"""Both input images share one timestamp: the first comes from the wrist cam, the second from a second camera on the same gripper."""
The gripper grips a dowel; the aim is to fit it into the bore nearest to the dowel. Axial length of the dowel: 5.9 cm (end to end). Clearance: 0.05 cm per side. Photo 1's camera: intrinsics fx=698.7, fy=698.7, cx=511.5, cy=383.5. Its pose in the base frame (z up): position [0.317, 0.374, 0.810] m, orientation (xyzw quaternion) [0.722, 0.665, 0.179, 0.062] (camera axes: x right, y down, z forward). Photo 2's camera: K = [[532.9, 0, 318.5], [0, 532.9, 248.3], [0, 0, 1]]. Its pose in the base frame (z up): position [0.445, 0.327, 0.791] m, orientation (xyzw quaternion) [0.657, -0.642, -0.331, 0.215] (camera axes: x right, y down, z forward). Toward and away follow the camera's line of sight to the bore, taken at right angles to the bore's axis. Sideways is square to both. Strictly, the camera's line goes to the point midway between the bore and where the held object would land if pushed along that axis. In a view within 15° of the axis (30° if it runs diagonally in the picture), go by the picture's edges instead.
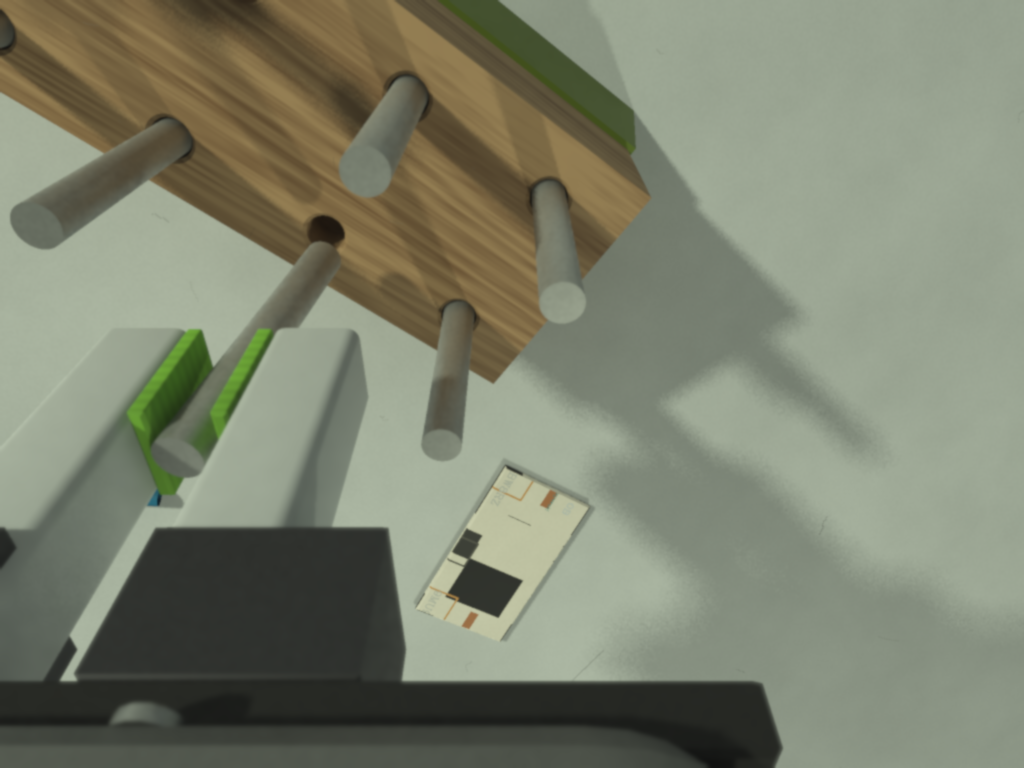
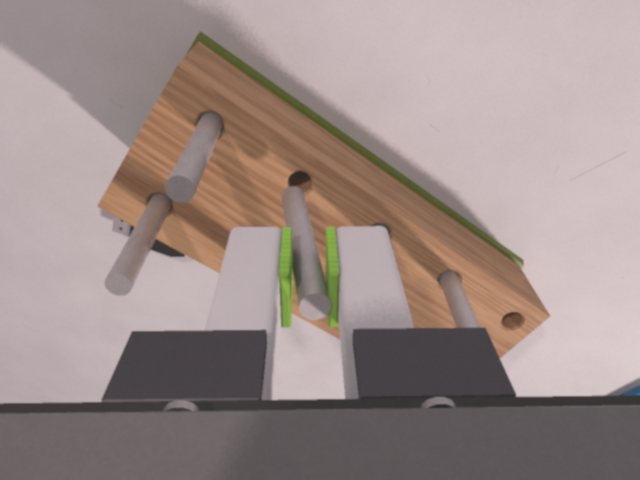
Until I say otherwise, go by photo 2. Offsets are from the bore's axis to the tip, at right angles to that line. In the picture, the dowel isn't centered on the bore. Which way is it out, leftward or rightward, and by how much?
Leftward, 2.1 mm
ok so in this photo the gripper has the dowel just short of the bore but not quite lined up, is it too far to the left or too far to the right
too far to the left
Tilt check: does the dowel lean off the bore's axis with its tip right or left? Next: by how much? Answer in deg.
left, 6°
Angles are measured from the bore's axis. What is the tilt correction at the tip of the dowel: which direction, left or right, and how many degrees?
Right, 6°
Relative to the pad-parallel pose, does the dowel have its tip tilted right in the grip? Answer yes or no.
no
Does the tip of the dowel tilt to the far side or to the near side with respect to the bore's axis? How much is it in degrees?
far side, 3°
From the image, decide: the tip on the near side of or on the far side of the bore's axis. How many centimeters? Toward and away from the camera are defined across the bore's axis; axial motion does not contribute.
near side, 0.04 cm
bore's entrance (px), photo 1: (325, 234)
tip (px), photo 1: (323, 258)
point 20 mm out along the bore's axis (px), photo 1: (301, 275)
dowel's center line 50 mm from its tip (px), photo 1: (209, 414)
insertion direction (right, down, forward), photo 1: [0.00, -0.56, 0.83]
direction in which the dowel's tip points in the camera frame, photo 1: [0.10, -0.59, 0.80]
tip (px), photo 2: (292, 196)
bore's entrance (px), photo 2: (299, 183)
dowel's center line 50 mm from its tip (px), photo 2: (310, 283)
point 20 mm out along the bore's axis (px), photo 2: (299, 211)
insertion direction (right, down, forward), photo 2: [-0.02, -0.52, 0.85]
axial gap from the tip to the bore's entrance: 1.09 cm
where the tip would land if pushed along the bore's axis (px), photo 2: (293, 182)
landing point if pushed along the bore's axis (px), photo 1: (335, 237)
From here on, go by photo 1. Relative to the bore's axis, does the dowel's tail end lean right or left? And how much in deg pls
left, 4°
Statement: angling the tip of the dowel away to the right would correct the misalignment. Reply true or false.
false
